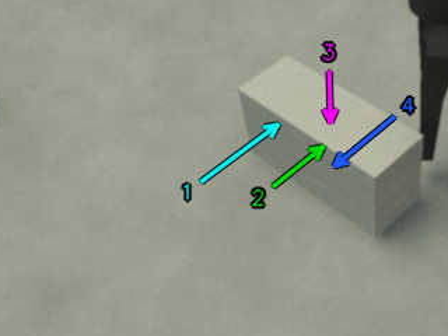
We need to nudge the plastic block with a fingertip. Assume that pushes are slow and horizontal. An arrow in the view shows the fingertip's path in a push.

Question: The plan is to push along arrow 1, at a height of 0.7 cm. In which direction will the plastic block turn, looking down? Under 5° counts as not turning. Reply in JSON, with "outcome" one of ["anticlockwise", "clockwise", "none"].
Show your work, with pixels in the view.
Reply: The push goes from [202, 181] to [277, 125].
In the view, it goes mostly right.
The center of mass is at [329, 144]. Projected to the push's height, it's at [331, 166].
The push's line passes above the center of mass.
Pushing right, above the center of mass, turns it clockwise.
Answer: {"outcome": "clockwise"}
